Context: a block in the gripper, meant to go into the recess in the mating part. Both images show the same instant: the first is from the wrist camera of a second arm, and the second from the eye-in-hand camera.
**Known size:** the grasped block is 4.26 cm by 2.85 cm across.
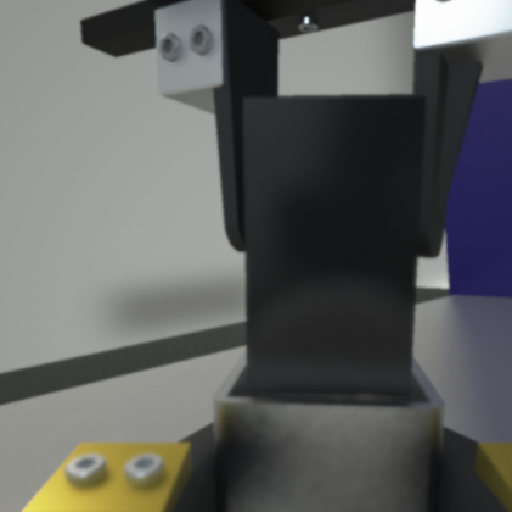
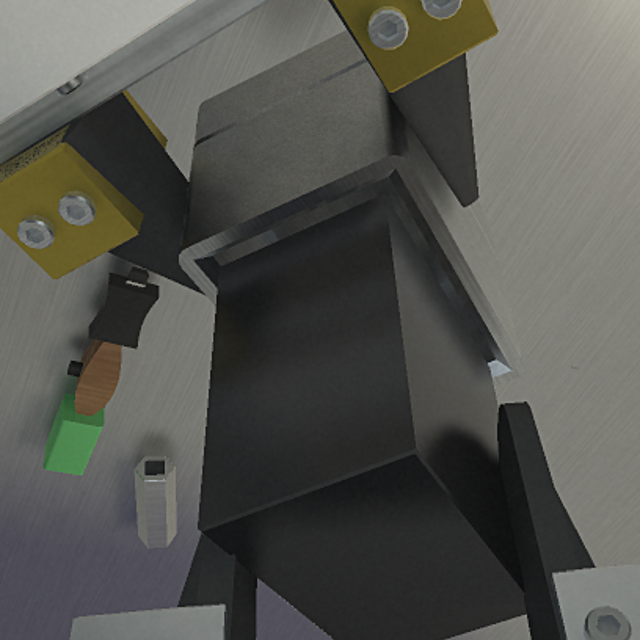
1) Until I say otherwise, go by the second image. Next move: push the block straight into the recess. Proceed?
Yes. It's lined up and straight, so push it straight in.
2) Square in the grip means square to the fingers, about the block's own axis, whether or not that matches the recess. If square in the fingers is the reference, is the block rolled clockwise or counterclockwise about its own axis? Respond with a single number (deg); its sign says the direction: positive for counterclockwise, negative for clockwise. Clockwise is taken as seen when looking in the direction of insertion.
24
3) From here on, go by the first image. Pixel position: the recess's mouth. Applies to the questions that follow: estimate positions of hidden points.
(327, 360)
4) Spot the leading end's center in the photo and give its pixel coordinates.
(327, 360)
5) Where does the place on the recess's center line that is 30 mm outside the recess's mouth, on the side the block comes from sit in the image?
(329, 221)
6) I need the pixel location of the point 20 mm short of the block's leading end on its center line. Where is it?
(329, 269)
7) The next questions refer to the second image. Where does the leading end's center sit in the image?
(364, 319)
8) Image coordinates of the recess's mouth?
(366, 319)
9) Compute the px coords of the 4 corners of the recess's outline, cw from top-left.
(211, 263), (389, 184), (498, 367), (347, 425)
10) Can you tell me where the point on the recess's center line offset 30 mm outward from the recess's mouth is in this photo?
(377, 461)
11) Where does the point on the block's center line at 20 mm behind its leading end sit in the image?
(372, 409)
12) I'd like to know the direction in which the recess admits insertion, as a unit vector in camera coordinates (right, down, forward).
[-0.10, -0.72, 0.68]
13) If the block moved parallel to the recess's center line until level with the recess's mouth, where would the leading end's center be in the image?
(364, 319)
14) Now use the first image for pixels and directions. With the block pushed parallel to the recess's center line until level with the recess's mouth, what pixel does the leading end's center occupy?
(327, 360)
